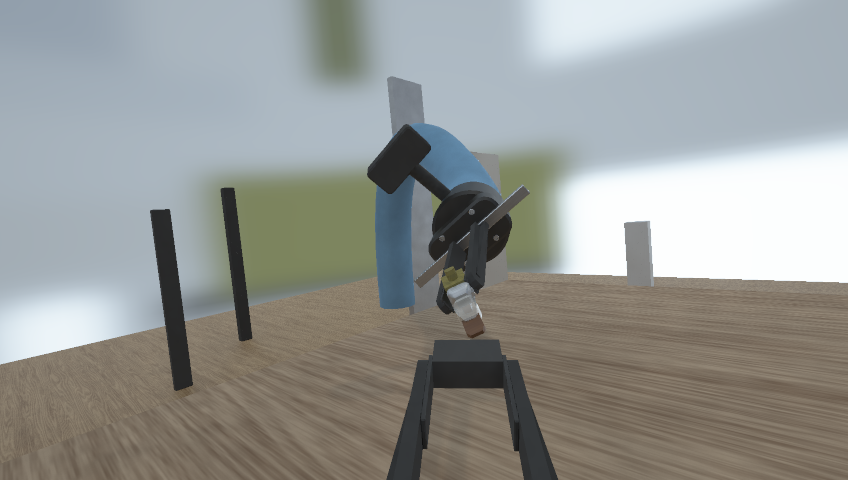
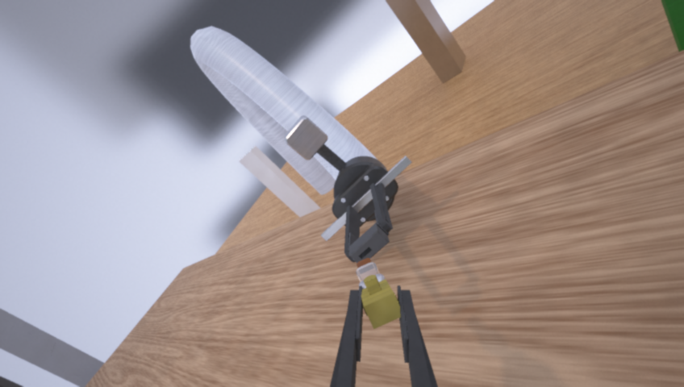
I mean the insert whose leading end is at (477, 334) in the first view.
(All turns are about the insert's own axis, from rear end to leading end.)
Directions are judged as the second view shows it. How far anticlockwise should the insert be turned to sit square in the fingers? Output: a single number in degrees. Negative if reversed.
-21
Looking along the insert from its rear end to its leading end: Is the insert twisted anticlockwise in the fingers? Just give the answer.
Yes
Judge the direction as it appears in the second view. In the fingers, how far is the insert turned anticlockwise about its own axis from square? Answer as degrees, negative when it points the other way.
21
